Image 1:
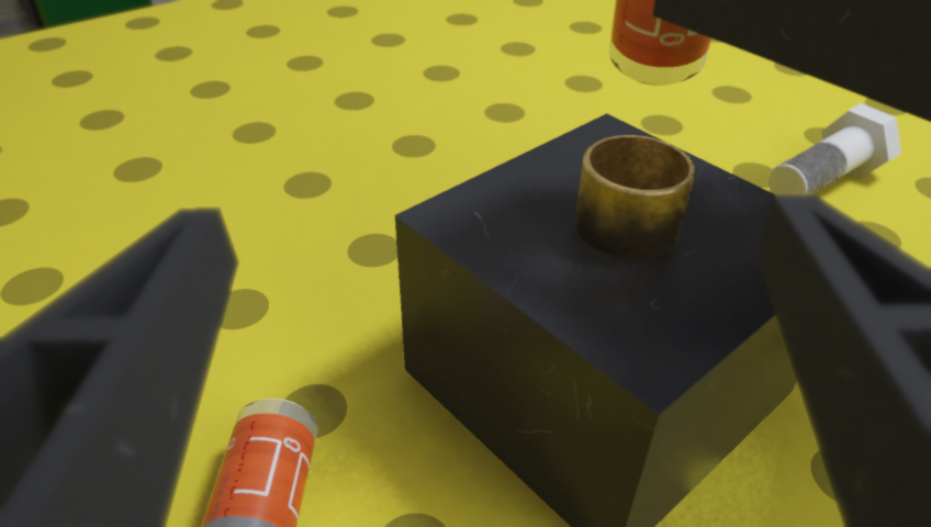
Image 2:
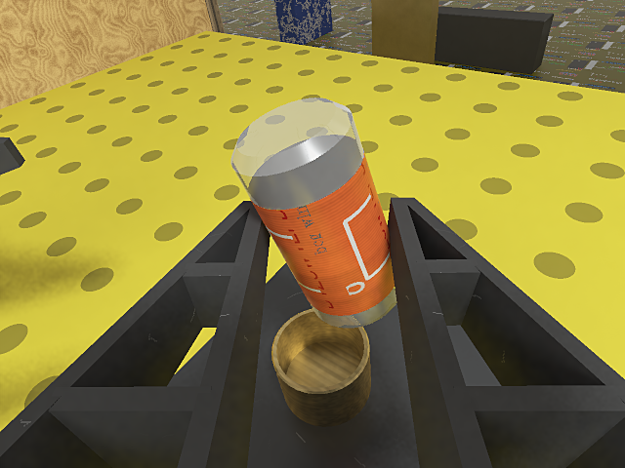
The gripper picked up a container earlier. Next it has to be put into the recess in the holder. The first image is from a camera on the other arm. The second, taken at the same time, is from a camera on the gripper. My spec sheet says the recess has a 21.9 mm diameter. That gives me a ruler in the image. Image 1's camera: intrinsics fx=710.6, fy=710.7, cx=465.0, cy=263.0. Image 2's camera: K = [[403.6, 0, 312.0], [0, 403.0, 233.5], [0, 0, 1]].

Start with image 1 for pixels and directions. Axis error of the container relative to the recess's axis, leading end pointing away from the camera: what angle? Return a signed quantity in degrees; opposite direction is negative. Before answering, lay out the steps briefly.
Leading end at [655, 61]
10 mm back along its center line: [663, 20]
If it were straight, that would be at [664, 15]
The difference has a component of 4.2 px towards the camera
At about 1.82 px/mm, that's 4.2 / 1.82 = 2.3 mm
Its back end leans asin(2.3 / 10) = 13° that way, so its leading end points away from the camera
So: 13
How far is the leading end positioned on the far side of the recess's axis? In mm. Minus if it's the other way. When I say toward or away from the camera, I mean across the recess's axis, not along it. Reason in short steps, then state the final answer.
Image 1: leading end at [655, 61], recess at [639, 162]
Image 2: leading end at [358, 293], recess at [319, 346]
Let g be the gap along the axis, d the offset away from image 1's camera, and s the offset to the right in image 1
s ≈ -0.7 mm
In image 1 it looks 21.7 mm out along the axis: 0.86 g + 0.52 d = 21.7
In image 2 it looks 10.2 mm across the axis (right is positive): 0.98 d - 0.21 s = 10.2
Solving: g = 19.0 mm, d = 10.3 mm
So: 10.3
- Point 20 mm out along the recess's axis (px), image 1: [655, 78]
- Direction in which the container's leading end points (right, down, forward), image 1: [0.05, 0.60, 0.80]
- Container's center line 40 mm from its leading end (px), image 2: [288, 133]
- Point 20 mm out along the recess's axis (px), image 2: [310, 294]
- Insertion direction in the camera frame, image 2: [0.12, 0.74, 0.66]
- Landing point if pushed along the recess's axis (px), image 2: [361, 343]
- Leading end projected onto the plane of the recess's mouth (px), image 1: [640, 139]
